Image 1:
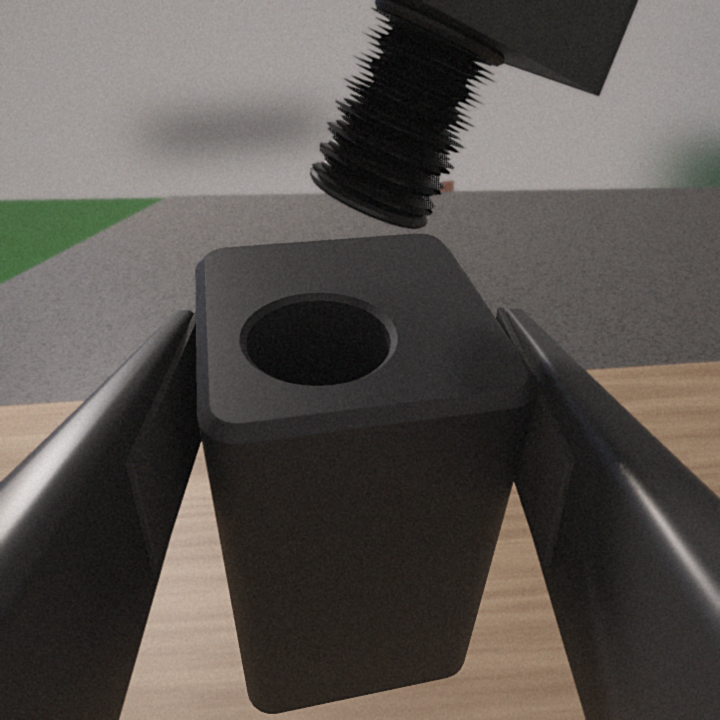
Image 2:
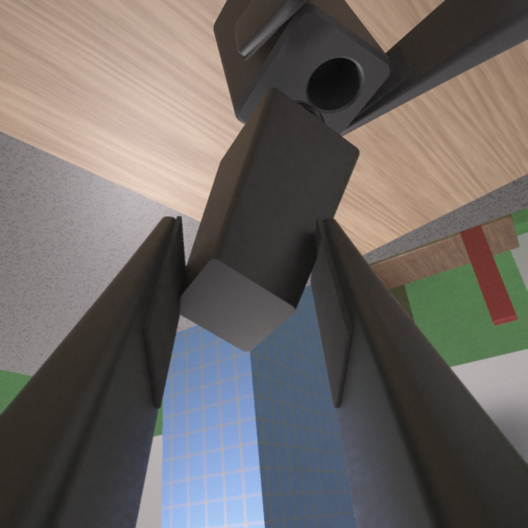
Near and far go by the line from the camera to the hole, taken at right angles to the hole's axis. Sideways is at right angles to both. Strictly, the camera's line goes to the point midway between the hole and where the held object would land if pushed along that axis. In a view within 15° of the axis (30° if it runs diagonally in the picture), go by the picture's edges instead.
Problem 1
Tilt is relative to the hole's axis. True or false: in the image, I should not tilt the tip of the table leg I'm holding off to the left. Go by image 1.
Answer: True

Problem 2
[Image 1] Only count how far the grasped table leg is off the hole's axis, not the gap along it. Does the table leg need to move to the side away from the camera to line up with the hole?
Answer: No

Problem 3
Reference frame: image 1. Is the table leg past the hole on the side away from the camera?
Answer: Yes

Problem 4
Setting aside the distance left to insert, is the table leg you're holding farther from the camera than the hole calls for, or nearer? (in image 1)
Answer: Farther

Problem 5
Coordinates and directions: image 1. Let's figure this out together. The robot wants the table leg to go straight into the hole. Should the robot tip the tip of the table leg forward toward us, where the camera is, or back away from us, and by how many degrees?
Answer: Back away from us, 11 degrees.

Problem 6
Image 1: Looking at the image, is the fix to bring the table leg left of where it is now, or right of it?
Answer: The fix is to bring it left.
